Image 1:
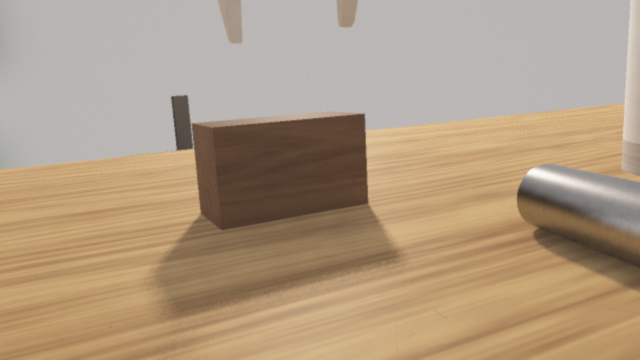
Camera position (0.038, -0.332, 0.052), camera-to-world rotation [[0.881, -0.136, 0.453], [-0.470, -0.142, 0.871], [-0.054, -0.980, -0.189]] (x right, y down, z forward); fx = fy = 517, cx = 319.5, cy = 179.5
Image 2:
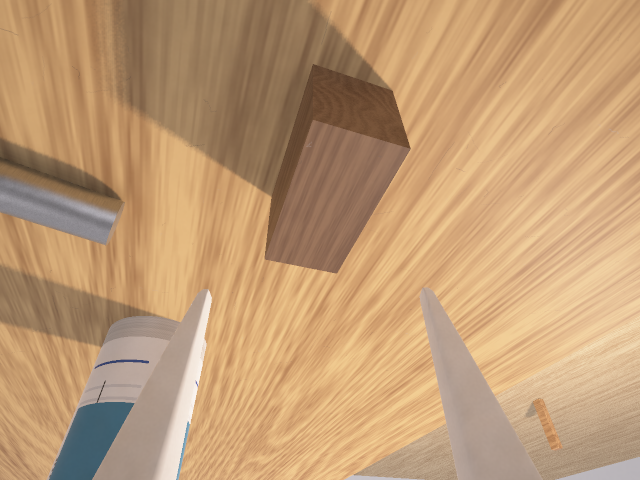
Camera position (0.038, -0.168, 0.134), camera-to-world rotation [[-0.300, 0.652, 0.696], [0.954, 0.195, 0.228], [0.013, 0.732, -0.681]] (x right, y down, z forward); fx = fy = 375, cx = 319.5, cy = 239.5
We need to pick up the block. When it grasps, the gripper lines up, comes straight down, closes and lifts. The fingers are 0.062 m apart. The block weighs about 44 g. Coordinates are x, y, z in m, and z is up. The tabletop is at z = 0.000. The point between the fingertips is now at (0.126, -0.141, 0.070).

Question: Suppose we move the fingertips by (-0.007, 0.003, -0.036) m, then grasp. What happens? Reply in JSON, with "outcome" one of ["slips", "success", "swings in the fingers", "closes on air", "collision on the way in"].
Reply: {"outcome": "success"}
